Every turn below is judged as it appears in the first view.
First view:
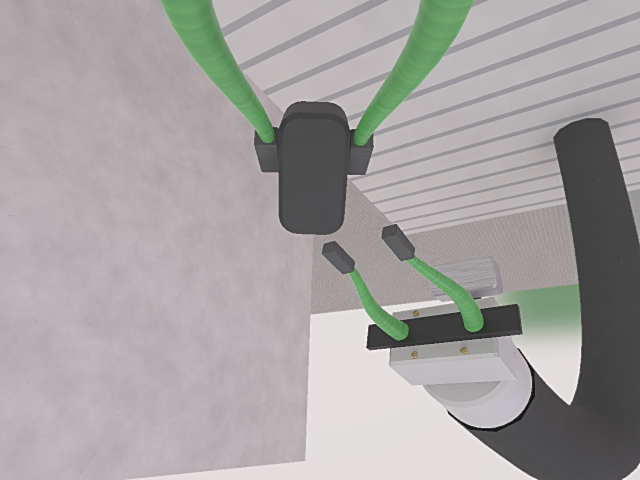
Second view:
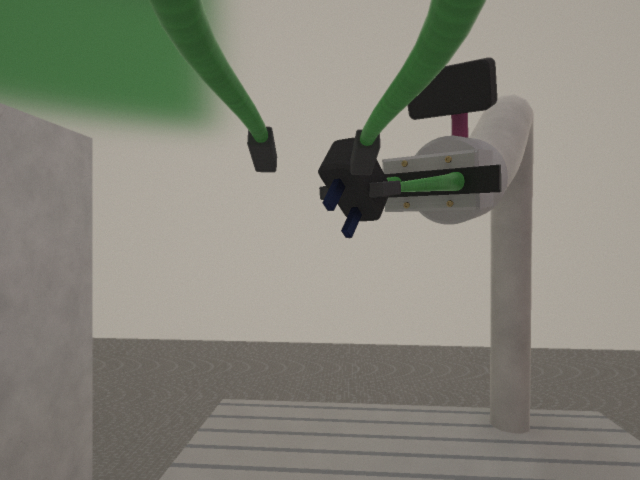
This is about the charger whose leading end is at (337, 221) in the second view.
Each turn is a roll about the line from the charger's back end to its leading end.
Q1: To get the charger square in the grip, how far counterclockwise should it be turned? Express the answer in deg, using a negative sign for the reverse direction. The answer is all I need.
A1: 1
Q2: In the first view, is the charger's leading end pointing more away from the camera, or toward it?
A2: Away
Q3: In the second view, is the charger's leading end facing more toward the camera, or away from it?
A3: Toward
